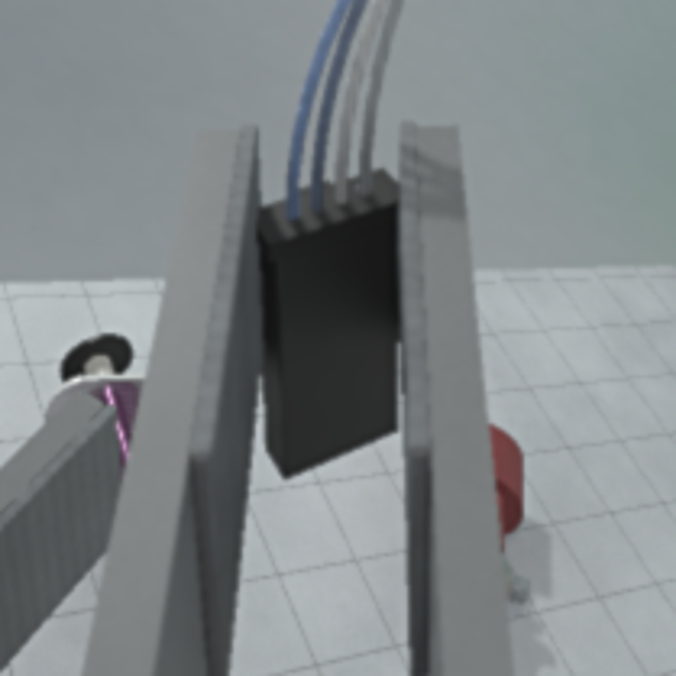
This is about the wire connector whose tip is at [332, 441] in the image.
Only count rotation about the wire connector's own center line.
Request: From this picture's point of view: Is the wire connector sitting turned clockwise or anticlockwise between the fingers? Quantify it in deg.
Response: anticlockwise, 28°
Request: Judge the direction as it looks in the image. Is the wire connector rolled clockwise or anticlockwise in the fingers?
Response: anticlockwise
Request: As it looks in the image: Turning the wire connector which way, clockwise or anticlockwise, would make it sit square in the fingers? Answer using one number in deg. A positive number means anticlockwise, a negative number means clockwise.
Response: -28
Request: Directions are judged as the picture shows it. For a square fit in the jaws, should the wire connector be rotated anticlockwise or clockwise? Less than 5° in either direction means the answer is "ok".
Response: clockwise
